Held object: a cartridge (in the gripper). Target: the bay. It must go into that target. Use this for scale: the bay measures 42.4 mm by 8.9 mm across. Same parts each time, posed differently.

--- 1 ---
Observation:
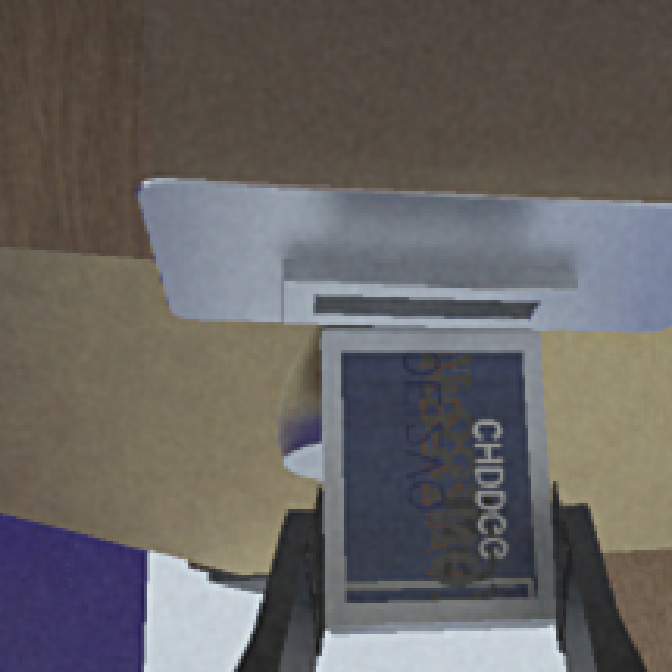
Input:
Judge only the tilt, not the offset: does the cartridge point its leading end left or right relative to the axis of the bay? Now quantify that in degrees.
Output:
left, 1 degree
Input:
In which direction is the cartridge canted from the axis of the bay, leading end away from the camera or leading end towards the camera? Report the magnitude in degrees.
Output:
0 degrees
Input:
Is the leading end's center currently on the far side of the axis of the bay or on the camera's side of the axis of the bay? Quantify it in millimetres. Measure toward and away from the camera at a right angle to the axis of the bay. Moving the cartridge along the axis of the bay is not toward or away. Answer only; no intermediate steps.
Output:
camera's side, 3.9 mm
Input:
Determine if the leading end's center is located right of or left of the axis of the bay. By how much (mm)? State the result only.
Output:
right, 0.6 mm
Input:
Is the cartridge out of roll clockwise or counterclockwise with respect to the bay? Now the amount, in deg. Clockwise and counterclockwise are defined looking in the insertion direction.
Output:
counterclockwise, 2 degrees
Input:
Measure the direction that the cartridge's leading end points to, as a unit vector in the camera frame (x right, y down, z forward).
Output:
[-0.04, -0.97, 0.22]
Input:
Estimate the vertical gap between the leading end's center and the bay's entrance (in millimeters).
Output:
6.5 mm

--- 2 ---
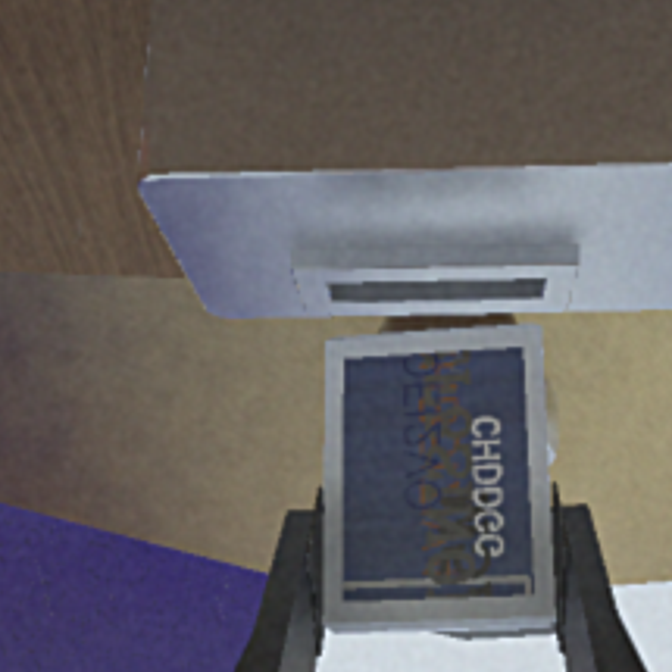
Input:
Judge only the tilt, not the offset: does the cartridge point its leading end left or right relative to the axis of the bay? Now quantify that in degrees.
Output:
0 degrees
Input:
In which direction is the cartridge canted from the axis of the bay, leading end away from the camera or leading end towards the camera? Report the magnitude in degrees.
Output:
0 degrees
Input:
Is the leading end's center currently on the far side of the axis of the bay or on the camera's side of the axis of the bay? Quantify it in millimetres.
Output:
camera's side, 6.2 mm
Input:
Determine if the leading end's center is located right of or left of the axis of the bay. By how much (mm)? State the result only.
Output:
left, 0.5 mm
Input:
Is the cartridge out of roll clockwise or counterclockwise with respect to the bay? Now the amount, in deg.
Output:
counterclockwise, 6 degrees
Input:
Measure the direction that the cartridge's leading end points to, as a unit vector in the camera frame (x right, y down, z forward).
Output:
[-0.02, -0.96, 0.26]
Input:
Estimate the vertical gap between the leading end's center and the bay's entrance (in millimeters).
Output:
11.9 mm

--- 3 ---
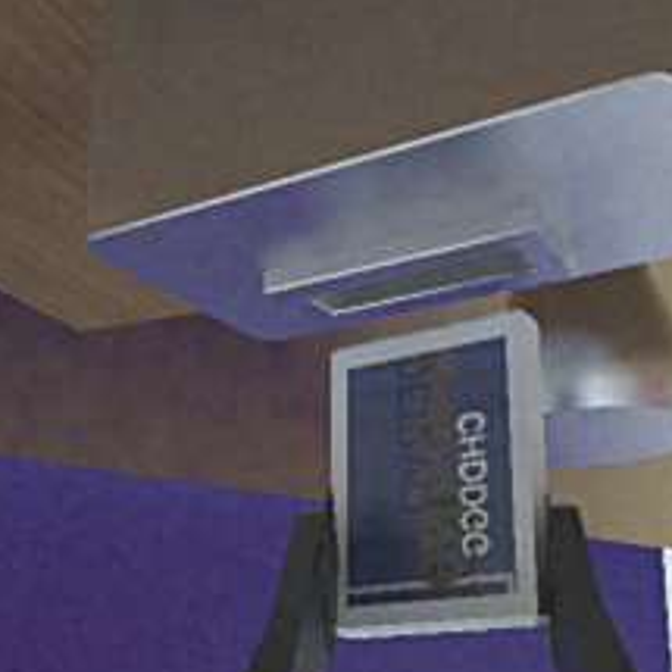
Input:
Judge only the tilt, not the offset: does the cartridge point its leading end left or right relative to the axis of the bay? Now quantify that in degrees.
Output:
0 degrees
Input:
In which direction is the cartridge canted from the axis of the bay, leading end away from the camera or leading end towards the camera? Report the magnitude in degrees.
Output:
0 degrees
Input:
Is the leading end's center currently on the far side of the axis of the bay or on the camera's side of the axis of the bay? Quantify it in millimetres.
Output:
far side, 4.4 mm
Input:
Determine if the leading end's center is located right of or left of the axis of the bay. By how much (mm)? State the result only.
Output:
right, 2.2 mm
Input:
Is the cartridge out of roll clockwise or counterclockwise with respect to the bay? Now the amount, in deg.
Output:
counterclockwise, 2 degrees
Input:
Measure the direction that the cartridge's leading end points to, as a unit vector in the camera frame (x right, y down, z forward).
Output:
[-0.03, -0.97, 0.23]
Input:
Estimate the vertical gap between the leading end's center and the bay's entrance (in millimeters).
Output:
7.9 mm

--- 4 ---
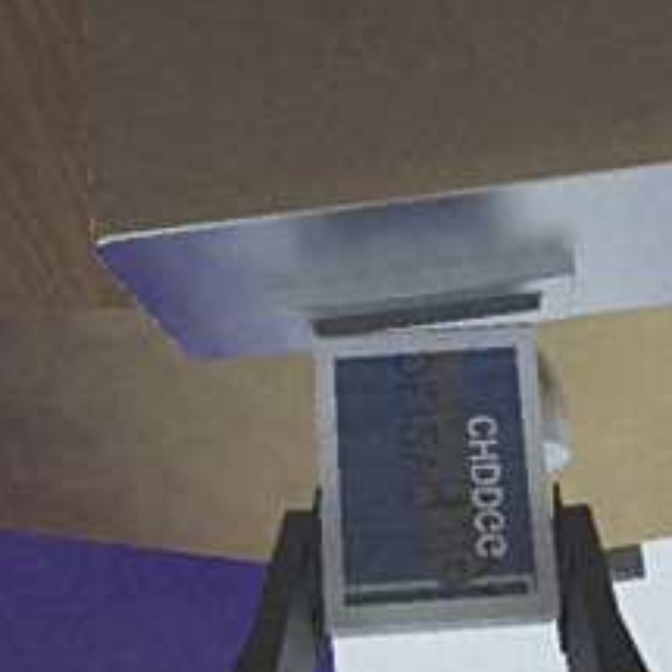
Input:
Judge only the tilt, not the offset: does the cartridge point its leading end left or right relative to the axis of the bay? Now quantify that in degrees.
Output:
right, 3 degrees
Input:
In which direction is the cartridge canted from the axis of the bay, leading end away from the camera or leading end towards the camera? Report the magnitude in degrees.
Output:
0 degrees
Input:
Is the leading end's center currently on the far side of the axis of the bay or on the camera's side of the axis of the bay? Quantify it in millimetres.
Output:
far side, 2.7 mm
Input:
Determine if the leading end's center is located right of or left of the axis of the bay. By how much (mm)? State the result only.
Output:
left, 0.7 mm
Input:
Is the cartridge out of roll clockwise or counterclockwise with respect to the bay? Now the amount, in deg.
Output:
clockwise, 3 degrees
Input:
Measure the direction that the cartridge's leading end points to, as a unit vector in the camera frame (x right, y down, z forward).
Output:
[-0.07, -0.97, 0.23]
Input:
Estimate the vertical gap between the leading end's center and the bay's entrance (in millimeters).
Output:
2.3 mm

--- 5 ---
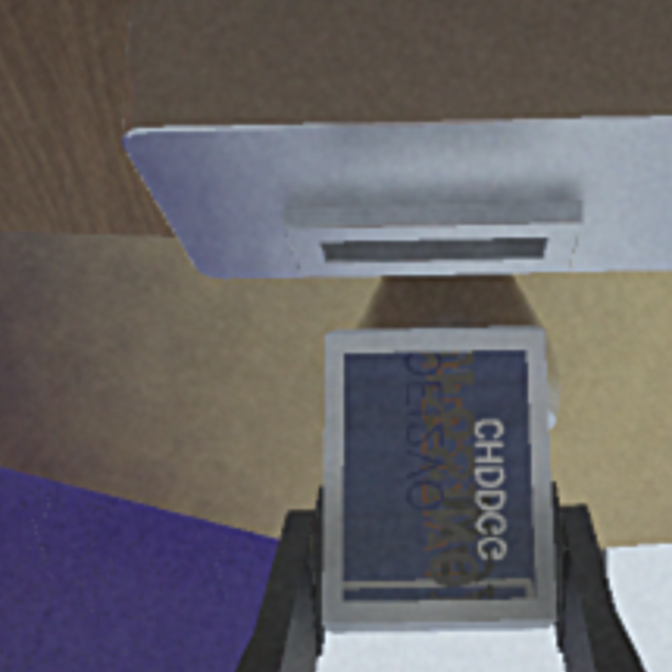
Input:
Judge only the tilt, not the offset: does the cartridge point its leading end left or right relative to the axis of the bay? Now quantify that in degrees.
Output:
0 degrees
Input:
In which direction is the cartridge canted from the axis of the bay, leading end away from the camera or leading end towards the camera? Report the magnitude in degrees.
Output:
0 degrees
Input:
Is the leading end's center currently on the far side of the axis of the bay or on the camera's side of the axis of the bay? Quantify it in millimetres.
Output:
0.0 mm
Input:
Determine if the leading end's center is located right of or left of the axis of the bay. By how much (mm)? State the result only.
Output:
0.0 mm
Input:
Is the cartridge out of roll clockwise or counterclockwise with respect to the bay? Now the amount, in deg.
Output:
0 degrees
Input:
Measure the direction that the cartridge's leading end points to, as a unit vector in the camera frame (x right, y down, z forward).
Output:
[-0.02, -0.97, 0.23]
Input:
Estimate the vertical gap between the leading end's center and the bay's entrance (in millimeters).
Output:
16.6 mm

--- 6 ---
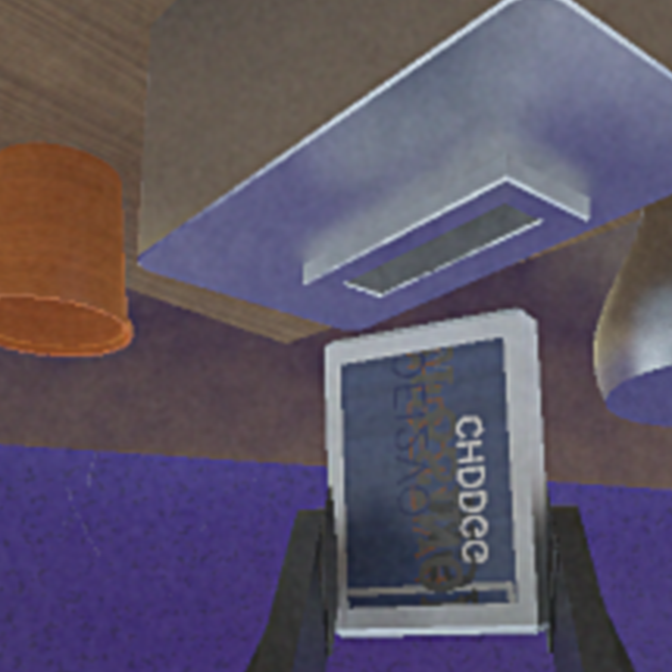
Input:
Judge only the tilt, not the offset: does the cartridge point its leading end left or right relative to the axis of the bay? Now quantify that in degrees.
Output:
left, 2 degrees
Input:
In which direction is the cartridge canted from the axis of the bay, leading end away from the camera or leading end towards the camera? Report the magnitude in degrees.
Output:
towards, 6 degrees
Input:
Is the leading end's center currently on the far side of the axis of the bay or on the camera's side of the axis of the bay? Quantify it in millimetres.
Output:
far side, 2.8 mm
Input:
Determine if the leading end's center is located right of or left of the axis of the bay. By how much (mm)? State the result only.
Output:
left, 2.1 mm
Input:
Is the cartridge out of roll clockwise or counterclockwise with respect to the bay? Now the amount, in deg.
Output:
clockwise, 19 degrees
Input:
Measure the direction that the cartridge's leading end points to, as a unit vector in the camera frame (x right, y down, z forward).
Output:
[-0.04, -0.99, 0.12]
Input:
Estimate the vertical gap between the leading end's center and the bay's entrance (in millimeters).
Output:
13.1 mm

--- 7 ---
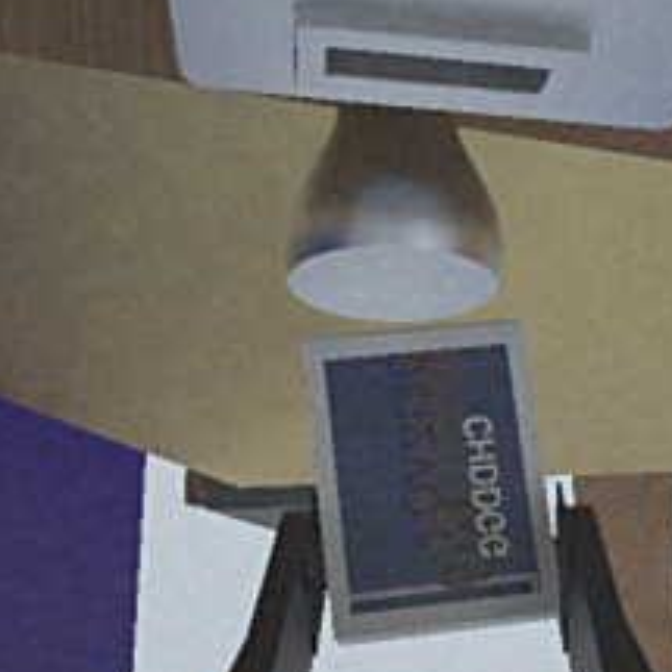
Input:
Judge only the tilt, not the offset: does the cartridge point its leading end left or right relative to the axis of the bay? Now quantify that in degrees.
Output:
left, 8 degrees
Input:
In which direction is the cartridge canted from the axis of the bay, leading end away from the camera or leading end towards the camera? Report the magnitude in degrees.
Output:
towards, 2 degrees
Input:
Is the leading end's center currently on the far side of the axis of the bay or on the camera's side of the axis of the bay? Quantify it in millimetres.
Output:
far side, 1.6 mm
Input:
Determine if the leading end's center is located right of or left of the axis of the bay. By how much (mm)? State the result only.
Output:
left, 4.5 mm
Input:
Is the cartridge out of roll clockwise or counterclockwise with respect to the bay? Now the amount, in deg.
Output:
counterclockwise, 3 degrees
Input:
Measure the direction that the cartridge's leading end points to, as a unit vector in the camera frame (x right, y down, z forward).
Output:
[-0.12, -0.98, 0.15]
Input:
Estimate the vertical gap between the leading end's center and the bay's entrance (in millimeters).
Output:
51.4 mm

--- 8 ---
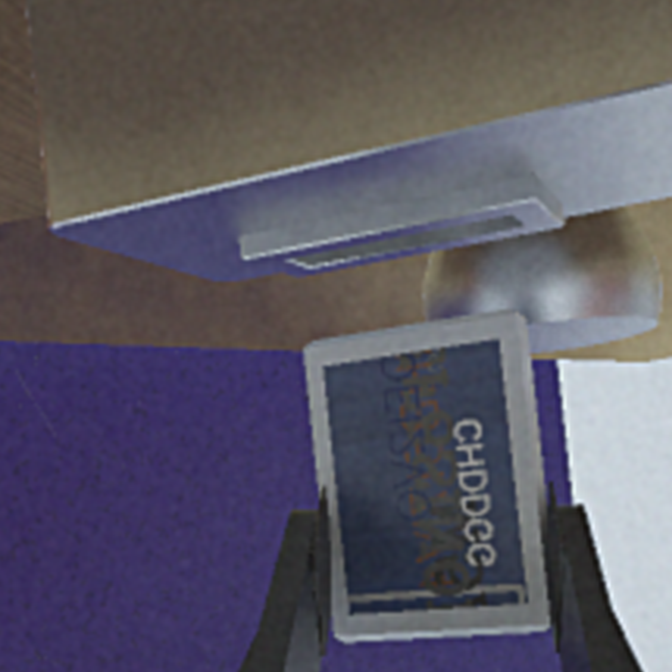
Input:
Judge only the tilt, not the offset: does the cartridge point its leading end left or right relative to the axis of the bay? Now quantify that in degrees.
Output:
0 degrees
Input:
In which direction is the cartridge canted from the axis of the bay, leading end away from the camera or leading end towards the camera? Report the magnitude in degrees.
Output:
0 degrees
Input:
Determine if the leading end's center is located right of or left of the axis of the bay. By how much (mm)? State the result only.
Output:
left, 0.1 mm
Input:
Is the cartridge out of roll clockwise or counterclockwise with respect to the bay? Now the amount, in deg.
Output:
0 degrees
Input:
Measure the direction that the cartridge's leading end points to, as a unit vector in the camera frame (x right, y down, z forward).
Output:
[-0.11, -0.99, 0.02]
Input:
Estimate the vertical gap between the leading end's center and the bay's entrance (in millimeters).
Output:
15.1 mm
